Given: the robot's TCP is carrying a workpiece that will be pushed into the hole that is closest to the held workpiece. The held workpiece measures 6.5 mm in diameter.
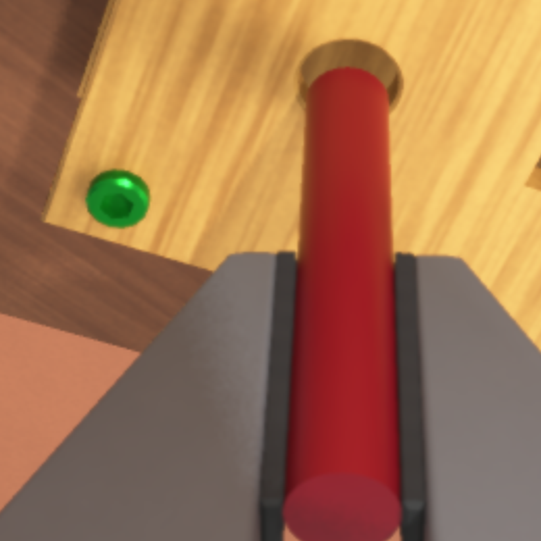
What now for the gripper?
Move the workpiece 0.6 mm toward the camera. Then guide it straight in.
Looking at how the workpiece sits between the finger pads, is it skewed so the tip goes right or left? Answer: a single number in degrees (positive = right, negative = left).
0
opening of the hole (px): (348, 84)
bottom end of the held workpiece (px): (347, 101)
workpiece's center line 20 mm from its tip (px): (345, 270)
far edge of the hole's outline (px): (347, 126)
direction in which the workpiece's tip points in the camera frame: [0.02, -0.50, 0.86]
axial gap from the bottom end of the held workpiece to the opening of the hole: 1.5 mm
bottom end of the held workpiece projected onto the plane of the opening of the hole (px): (347, 91)
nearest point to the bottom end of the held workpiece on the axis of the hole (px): (348, 95)
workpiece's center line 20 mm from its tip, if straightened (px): (345, 271)
